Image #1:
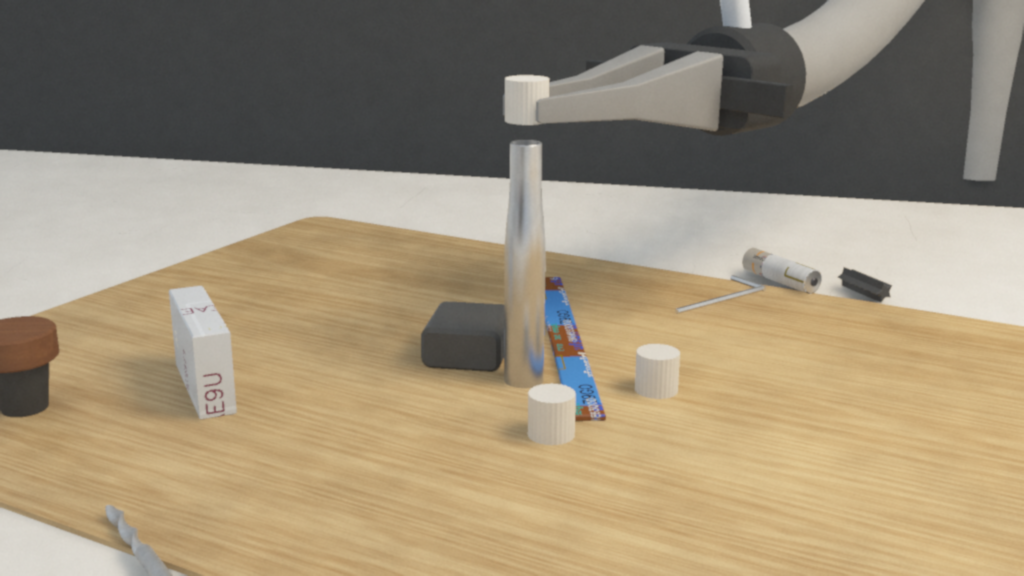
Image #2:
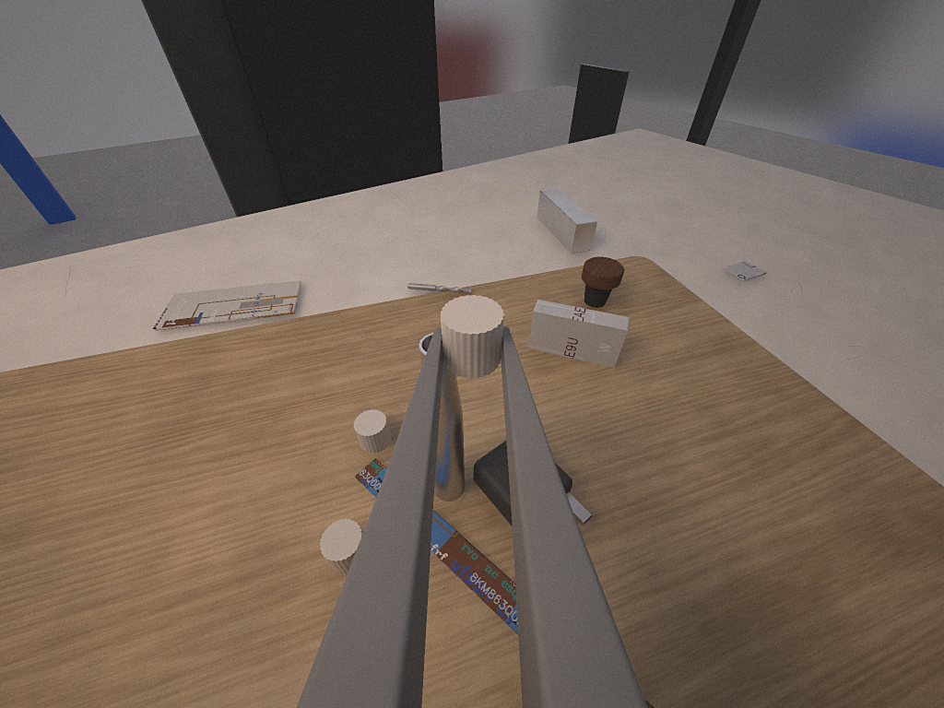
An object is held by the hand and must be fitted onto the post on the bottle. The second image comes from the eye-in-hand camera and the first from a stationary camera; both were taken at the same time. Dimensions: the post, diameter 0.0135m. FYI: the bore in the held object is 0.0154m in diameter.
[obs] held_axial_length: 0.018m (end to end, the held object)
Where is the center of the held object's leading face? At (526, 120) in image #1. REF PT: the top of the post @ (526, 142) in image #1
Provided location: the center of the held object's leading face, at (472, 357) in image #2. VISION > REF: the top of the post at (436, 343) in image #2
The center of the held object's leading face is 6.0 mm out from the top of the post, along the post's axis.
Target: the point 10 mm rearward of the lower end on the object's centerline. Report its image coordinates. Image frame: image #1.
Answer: (526, 97)
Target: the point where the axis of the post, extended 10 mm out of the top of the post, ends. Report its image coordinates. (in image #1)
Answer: (526, 119)
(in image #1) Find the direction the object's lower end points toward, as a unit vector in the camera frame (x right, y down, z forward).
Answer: [-0.01, 0.95, 0.32]
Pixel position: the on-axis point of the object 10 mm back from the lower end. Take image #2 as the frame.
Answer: (472, 334)
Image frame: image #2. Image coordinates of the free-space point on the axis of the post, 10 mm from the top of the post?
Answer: (434, 322)
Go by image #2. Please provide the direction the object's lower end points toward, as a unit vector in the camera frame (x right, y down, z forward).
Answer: [0.00, 0.72, 0.69]
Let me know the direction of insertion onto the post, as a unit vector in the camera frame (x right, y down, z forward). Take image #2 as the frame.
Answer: [0.00, 0.72, 0.69]
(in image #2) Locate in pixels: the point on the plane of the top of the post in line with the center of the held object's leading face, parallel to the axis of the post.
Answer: (472, 369)
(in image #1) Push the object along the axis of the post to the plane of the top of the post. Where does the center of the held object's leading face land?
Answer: (526, 134)
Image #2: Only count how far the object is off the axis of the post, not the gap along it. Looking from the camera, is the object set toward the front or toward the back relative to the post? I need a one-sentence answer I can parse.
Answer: It is set toward the front.
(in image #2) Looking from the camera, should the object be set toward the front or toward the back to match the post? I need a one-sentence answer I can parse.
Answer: It should be set toward the back.
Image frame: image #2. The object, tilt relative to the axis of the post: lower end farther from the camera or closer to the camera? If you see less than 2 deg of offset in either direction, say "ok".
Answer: ok
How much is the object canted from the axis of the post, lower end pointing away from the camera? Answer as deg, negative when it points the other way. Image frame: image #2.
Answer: 0
